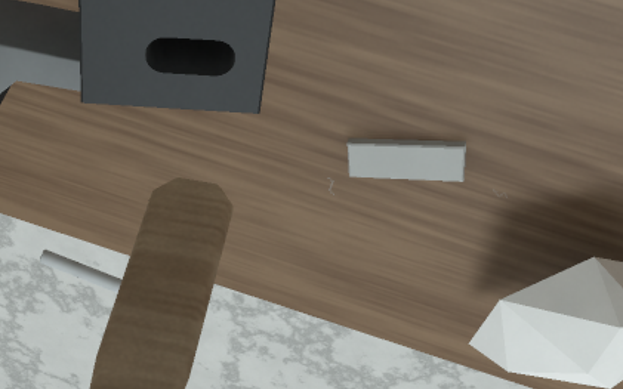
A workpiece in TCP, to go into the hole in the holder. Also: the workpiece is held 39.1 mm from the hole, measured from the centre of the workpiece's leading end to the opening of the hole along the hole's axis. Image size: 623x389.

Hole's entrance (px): x=190, y=57
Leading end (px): x=196, y=186
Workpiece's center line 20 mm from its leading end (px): x=170, y=272
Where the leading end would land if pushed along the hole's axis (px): x=204, y=50
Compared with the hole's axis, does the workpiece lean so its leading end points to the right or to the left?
Right
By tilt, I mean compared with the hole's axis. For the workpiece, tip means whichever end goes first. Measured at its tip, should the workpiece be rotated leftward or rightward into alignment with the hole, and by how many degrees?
Leftward, 9°
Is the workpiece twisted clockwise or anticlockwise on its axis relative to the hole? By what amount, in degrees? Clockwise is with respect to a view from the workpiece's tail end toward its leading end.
0°
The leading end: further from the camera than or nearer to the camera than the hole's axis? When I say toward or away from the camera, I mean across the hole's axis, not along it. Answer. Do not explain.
Nearer
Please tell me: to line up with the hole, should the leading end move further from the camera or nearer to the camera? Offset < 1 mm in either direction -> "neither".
Further
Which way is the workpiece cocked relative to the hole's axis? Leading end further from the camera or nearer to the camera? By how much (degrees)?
Nearer, 1°
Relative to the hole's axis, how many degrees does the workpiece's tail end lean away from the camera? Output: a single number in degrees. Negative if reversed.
1
